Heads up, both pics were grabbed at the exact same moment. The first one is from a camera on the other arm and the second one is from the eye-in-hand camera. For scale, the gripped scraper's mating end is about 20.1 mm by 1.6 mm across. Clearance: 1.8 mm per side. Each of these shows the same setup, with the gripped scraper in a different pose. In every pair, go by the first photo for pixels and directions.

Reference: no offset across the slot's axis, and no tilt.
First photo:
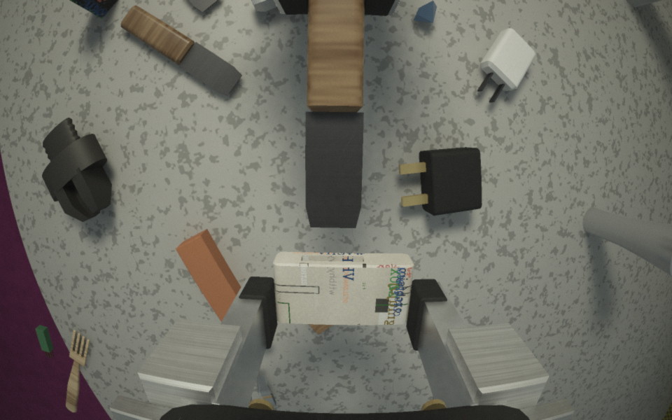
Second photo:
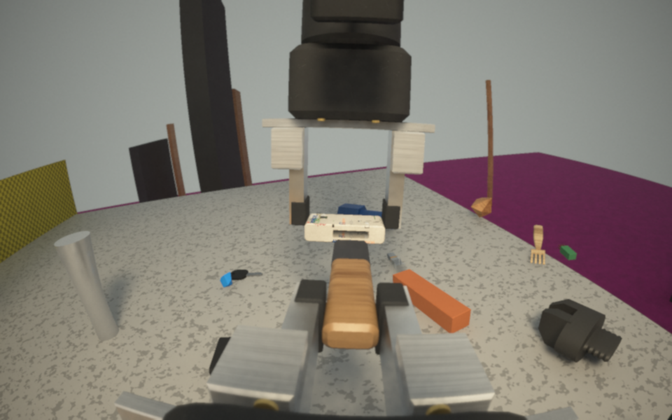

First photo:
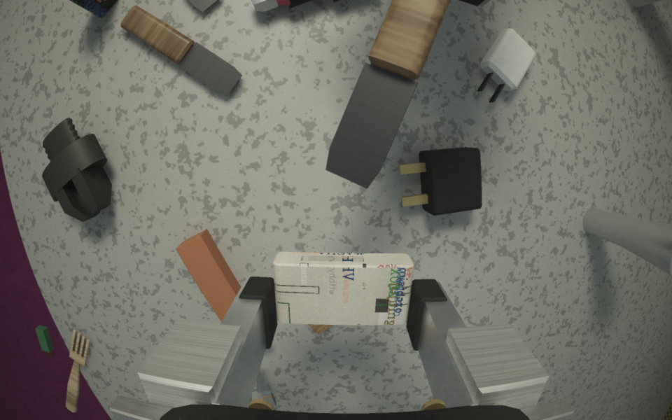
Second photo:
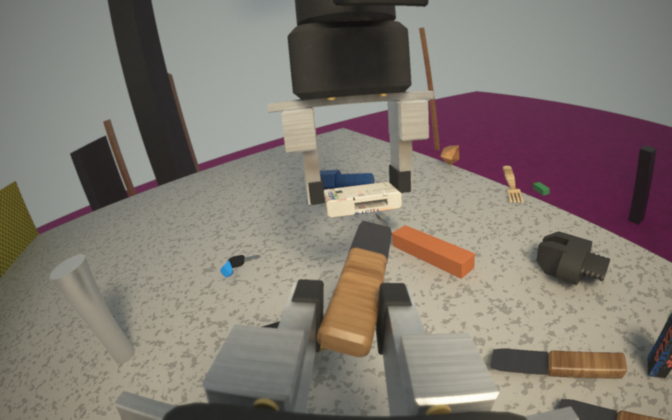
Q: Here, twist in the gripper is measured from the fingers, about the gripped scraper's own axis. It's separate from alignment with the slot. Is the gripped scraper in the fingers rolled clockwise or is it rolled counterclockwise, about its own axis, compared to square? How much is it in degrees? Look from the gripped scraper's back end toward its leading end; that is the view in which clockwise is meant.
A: 9° clockwise
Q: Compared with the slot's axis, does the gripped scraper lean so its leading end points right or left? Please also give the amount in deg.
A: 21° left
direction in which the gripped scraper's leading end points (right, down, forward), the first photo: [-0.38, 0.89, 0.25]

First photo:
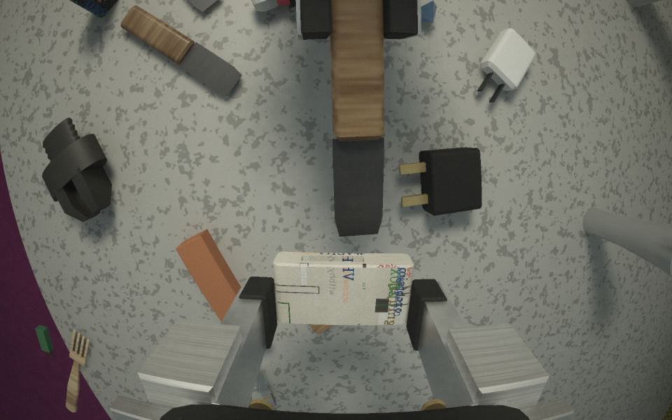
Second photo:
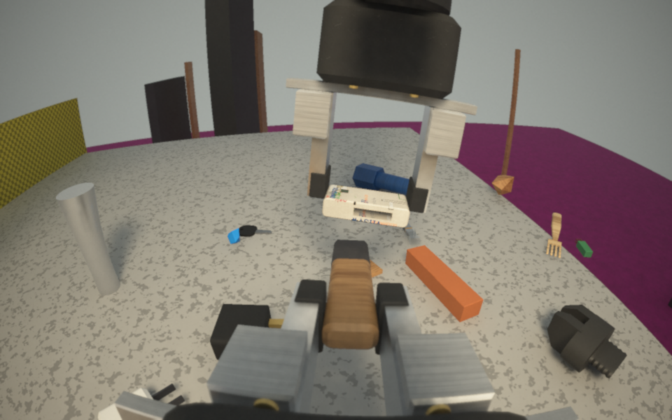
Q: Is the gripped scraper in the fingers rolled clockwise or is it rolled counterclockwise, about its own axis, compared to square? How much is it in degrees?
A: 0°
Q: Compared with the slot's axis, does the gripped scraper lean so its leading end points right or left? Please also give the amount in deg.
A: 2° right
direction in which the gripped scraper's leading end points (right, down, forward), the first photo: [0.03, 0.91, 0.41]

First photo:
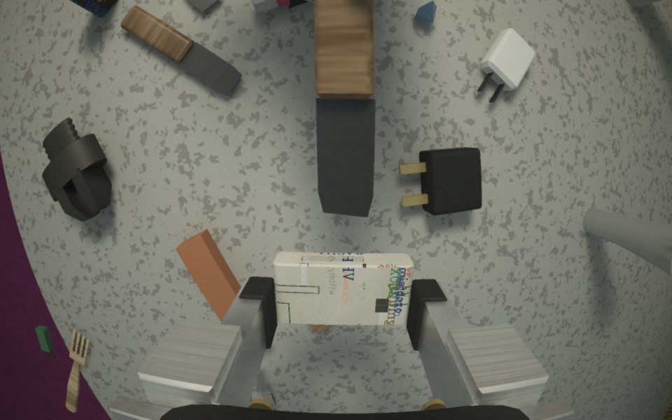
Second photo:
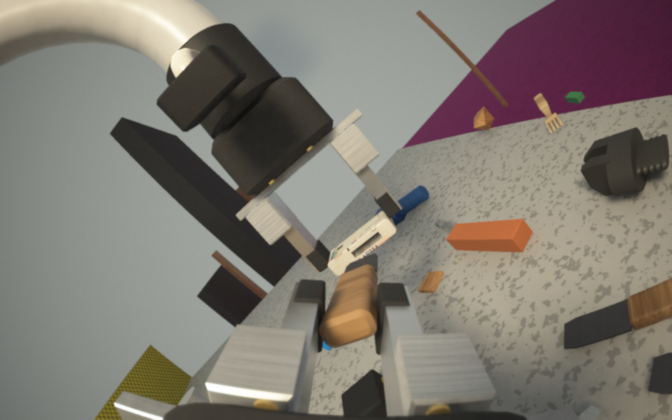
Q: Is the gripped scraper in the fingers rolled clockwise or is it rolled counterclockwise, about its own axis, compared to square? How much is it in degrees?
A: 26° counterclockwise
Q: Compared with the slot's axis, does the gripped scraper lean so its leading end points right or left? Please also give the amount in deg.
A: 1° right
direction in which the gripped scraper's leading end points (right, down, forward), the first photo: [0.01, 0.92, 0.39]
